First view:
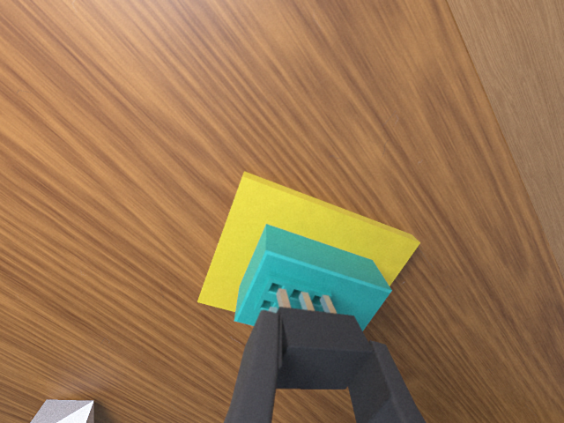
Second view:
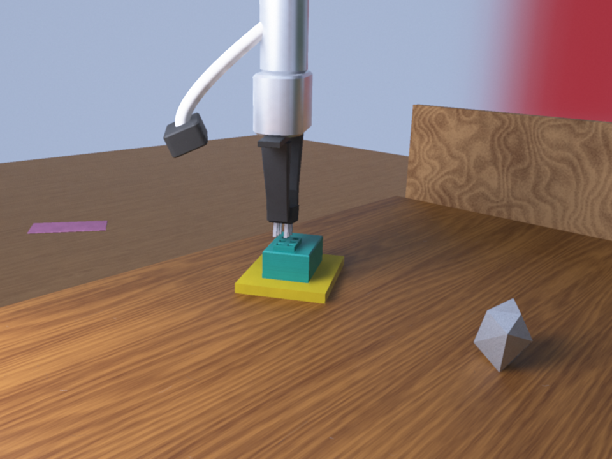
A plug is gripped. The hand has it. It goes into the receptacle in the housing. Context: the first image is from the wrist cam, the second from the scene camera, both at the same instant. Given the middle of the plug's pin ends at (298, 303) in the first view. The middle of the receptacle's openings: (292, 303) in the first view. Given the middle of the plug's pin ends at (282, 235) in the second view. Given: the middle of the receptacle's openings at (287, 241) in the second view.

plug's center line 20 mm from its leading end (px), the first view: (310, 338)
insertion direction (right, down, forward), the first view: [-0.05, -0.41, 0.91]
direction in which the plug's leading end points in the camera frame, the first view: [-0.19, -0.46, 0.87]
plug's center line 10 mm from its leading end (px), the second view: (283, 226)
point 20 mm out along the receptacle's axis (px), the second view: (288, 223)
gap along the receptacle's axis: 6 mm
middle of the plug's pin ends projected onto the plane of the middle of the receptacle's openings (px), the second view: (282, 240)
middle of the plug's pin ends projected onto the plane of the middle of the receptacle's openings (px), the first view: (297, 295)

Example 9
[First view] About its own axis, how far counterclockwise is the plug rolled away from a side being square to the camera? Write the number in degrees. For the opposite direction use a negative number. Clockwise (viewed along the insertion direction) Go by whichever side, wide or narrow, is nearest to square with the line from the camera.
-35

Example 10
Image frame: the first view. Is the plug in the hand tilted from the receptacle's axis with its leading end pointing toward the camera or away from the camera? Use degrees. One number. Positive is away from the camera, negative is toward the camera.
-5

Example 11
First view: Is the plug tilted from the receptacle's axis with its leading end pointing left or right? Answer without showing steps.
left

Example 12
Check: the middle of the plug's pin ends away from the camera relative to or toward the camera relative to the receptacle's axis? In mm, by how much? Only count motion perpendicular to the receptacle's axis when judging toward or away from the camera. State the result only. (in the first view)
5 mm toward

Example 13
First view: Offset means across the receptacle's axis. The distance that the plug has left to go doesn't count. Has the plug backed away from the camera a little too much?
No

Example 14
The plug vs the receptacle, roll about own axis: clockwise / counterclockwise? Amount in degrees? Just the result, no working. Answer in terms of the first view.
2° counterclockwise

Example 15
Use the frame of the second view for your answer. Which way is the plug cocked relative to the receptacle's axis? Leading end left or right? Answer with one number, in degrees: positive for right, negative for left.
-3
